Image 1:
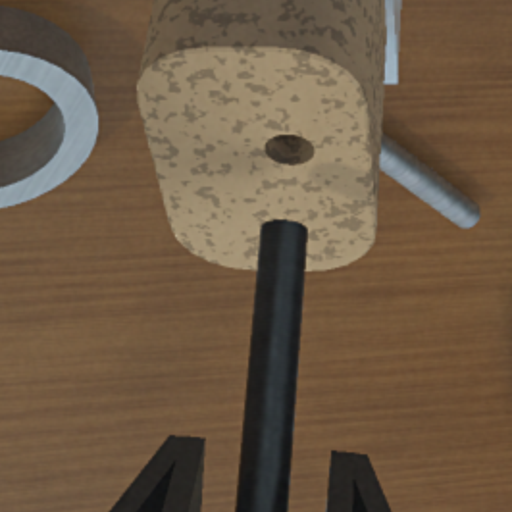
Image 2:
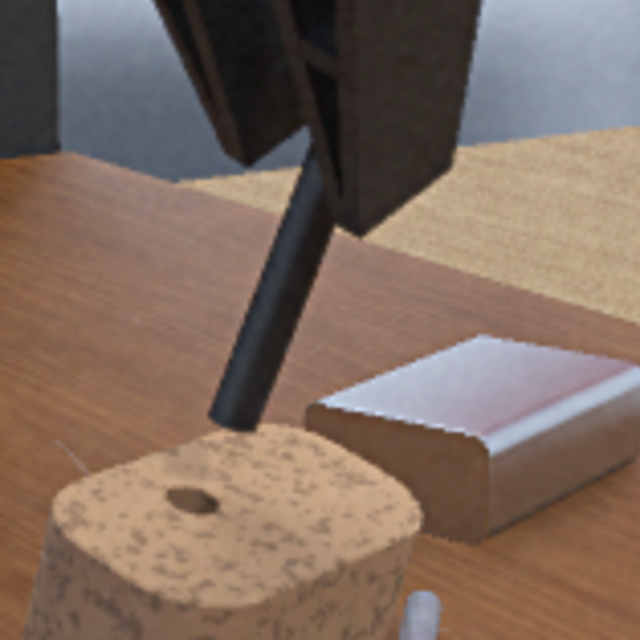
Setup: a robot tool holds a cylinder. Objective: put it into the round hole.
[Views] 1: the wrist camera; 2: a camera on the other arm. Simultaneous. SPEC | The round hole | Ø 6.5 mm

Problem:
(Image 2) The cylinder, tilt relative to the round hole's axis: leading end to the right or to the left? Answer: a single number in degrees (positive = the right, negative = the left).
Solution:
-6
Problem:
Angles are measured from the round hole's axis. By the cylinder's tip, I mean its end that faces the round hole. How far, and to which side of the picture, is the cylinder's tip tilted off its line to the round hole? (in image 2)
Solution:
6° to the left
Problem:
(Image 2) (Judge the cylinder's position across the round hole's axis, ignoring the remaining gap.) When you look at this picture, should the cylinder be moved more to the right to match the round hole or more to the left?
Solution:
left
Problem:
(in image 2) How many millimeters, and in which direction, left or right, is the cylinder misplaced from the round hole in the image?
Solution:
2 mm, right
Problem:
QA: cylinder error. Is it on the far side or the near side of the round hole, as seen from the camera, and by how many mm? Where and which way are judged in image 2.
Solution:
Far side, 3 mm
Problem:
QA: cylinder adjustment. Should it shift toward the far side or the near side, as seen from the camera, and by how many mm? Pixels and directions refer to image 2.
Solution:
Near side, 3 mm
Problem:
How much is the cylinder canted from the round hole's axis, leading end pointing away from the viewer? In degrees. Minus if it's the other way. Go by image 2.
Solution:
-8
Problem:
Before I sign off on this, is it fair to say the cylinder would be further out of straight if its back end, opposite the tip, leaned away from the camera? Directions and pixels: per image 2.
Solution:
Yes
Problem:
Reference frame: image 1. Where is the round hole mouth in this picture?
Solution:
(289, 149)
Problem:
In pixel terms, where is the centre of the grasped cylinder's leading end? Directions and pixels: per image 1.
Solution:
(284, 229)
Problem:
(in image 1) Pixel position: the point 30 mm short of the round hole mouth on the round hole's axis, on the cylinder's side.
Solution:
(267, 358)
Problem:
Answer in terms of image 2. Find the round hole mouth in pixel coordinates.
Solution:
(192, 500)
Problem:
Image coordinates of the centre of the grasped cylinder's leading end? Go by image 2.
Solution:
(232, 423)
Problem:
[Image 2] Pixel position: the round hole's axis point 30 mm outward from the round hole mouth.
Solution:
(250, 271)
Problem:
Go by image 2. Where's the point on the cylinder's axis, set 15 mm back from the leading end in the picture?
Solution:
(276, 306)
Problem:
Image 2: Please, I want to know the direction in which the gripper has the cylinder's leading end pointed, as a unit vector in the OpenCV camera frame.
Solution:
[-0.33, 0.88, 0.33]
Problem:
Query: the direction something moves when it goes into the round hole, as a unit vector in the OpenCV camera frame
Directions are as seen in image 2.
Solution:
[-0.21, 0.86, 0.46]
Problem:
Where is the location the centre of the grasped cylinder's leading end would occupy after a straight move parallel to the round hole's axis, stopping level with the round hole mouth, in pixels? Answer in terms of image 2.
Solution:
(214, 493)
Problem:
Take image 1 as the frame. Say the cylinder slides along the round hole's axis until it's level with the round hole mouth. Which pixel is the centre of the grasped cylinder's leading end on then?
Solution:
(290, 167)
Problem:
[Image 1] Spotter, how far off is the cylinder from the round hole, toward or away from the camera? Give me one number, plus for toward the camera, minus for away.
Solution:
-4 mm
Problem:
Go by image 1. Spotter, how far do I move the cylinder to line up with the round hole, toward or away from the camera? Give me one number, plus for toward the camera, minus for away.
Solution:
+4 mm
